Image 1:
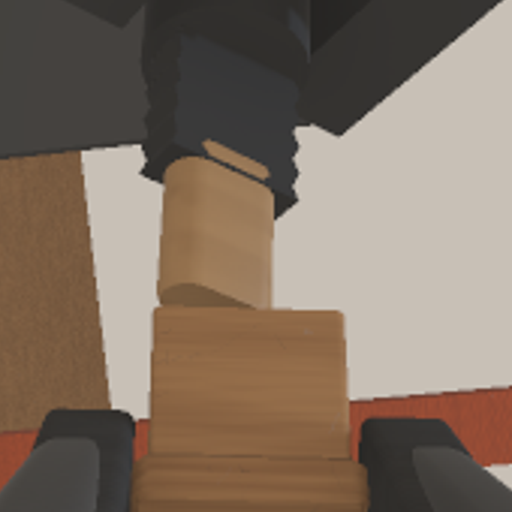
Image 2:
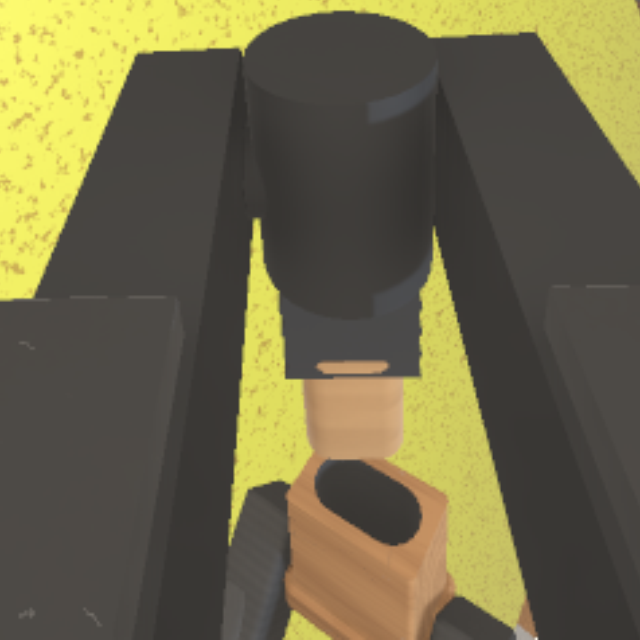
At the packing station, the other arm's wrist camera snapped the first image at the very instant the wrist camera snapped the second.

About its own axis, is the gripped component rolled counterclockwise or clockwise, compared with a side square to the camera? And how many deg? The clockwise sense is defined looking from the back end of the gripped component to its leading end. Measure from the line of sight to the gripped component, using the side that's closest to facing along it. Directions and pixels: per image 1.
Counterclockwise, 32.9°

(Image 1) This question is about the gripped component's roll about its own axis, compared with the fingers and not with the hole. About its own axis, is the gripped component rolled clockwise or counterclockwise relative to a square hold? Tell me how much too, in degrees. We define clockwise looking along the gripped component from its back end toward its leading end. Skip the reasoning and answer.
0.0°

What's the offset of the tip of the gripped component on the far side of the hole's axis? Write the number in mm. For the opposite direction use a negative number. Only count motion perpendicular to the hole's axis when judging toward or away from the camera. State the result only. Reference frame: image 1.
2.9

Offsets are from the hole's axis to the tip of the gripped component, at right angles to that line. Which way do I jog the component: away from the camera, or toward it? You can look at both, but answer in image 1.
toward

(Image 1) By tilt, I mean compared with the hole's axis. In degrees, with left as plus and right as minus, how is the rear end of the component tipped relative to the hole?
-1.7°

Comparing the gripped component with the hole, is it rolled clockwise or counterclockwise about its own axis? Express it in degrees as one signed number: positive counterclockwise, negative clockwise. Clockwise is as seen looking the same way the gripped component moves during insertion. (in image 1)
32.3

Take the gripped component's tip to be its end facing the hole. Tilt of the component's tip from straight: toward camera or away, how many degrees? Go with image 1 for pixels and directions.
Away, 3.5°

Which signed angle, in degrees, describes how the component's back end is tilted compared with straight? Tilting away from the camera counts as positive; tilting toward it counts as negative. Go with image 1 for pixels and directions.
-3.5°

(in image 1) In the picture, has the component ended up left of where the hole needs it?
Yes
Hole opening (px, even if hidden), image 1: [245, 344]
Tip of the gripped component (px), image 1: [214, 310]
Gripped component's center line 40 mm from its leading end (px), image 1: [225, 50]
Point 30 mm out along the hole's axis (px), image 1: [244, 144]
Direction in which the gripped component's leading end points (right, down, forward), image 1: [-0.04, 0.88, -0.48]
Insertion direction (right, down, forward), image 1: [-0.01, 0.85, -0.53]
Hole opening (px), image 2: [366, 497]
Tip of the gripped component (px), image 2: [354, 436]
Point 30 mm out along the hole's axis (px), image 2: [362, 344]
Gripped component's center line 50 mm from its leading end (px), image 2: [343, 170]
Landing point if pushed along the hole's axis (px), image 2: [355, 467]
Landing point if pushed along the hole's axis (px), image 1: [213, 359]
